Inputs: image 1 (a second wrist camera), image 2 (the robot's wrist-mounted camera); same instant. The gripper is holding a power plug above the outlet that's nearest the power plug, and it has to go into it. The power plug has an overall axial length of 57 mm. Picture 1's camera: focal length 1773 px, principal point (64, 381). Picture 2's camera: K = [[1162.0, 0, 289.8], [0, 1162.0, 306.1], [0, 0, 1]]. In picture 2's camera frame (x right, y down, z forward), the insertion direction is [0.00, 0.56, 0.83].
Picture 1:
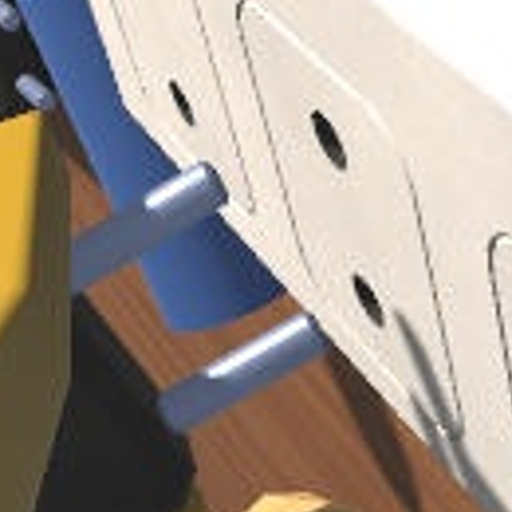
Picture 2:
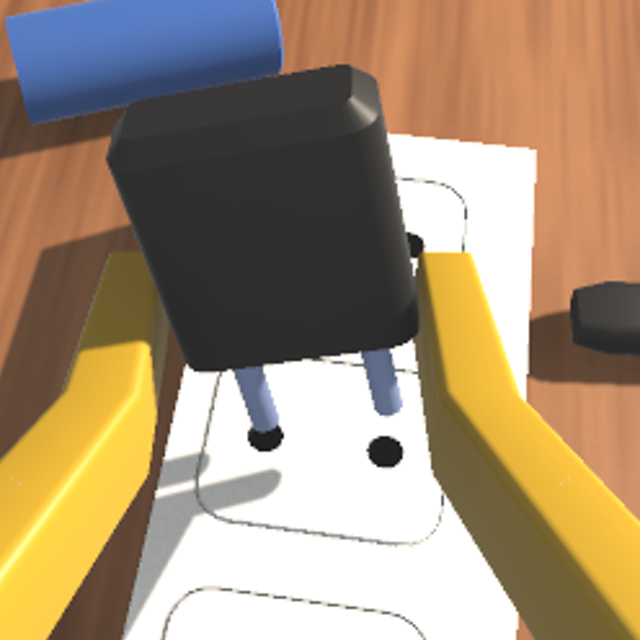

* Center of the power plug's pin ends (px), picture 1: (271, 256)
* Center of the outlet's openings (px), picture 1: (349, 223)
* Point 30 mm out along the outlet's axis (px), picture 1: (50, 380)
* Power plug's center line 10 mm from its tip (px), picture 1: (174, 312)
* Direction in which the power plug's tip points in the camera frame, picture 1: [0.84, -0.49, -0.23]
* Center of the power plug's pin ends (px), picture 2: (327, 415)
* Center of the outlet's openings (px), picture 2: (325, 443)
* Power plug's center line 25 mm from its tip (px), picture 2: (292, 295)
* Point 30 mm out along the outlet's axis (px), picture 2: (330, 342)
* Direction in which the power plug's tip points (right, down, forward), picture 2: [0.21, 0.73, 0.65]
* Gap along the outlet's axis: 7.4 mm
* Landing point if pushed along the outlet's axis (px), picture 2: (325, 438)
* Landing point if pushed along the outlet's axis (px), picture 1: (343, 218)
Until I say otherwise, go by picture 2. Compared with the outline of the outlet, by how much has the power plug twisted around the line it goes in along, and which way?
Anticlockwise, 8°.
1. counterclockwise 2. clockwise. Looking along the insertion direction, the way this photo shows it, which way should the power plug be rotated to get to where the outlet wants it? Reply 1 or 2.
2
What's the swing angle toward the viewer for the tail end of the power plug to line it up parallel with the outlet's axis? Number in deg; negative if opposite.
13
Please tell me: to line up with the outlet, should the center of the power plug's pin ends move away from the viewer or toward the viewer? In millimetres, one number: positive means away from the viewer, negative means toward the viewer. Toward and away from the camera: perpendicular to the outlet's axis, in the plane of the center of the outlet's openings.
-1.0
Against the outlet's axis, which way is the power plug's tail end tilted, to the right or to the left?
Left
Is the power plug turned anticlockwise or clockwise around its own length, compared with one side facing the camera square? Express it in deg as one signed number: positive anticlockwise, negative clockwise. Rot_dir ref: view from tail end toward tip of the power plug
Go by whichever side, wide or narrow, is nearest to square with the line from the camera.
-12
